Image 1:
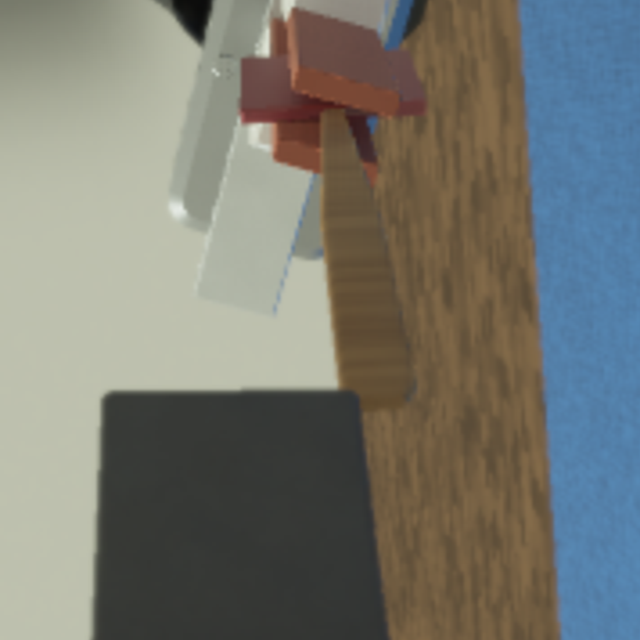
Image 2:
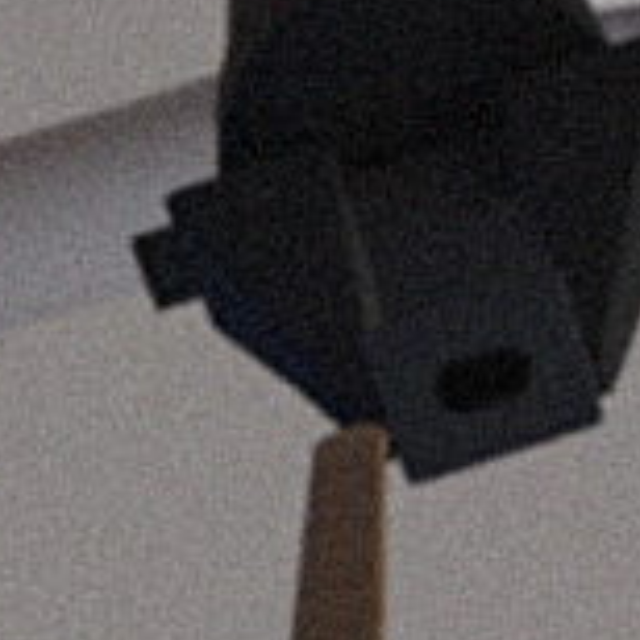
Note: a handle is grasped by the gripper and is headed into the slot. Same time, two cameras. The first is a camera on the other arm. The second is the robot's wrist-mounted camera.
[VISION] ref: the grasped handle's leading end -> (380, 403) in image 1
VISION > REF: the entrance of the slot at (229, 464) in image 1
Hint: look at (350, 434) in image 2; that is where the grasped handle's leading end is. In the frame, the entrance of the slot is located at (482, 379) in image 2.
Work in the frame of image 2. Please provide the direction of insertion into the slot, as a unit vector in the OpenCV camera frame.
[0.06, -0.13, 0.99]

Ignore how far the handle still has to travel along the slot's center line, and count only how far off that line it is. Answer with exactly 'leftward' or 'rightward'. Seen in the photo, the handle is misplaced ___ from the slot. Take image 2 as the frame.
leftward

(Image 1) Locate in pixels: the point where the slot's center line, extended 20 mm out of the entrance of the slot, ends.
(224, 338)

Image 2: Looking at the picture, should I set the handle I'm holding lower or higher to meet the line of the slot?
higher

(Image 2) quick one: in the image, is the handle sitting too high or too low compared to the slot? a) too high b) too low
b

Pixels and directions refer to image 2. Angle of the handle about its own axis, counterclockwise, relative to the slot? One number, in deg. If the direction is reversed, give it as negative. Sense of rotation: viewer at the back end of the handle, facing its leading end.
-3.6

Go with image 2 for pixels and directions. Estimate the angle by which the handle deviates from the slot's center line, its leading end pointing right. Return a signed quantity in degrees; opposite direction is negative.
-2.6

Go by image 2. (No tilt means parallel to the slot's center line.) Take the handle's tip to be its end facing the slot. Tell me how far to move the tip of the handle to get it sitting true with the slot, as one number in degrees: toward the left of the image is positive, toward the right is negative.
-2.6°

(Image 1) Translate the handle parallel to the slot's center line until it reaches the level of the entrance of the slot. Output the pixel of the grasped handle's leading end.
(390, 475)

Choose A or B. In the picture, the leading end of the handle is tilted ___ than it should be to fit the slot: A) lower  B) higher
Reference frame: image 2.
B

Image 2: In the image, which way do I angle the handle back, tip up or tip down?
Tip down

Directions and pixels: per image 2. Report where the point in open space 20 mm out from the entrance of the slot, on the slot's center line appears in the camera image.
(481, 373)

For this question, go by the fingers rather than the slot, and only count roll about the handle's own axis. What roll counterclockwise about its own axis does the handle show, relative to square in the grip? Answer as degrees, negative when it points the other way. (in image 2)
-17.9

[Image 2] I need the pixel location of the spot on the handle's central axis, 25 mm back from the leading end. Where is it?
(346, 503)

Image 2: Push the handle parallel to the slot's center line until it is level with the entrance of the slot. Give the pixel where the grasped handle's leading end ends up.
(356, 435)

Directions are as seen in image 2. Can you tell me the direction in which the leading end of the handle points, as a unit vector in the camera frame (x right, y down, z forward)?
[0.01, -0.39, 0.92]

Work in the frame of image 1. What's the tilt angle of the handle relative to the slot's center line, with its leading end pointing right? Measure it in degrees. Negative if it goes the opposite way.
-0.6
